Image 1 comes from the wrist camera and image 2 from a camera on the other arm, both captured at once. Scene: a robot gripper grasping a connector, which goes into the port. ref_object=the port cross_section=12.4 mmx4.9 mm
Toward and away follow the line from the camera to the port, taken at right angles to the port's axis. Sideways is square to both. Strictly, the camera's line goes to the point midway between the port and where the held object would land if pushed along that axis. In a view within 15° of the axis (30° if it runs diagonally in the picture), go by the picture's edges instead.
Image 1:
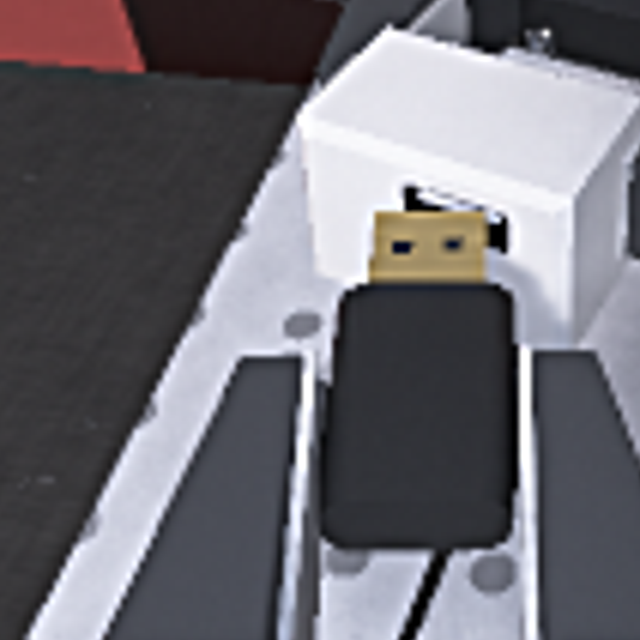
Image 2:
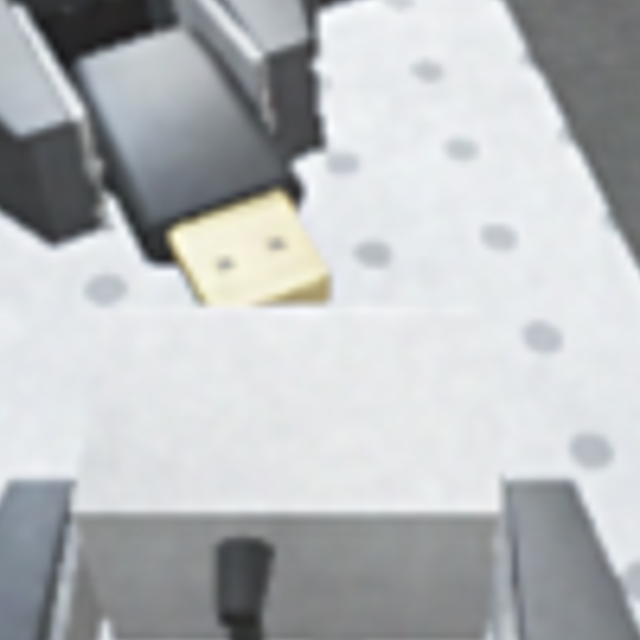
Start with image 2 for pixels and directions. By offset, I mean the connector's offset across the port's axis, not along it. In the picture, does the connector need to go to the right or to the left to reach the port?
It needs to go to the left.

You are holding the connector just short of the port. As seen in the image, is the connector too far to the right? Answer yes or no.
Yes

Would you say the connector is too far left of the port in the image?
No

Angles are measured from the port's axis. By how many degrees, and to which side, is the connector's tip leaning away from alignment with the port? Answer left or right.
27 degrees, right

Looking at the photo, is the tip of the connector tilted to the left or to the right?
To the right.

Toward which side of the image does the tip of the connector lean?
Right

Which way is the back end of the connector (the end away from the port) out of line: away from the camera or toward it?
Away from the camera

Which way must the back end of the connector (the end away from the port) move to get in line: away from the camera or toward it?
Toward it

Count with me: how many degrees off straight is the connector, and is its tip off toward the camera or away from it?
4 degrees, toward the camera.
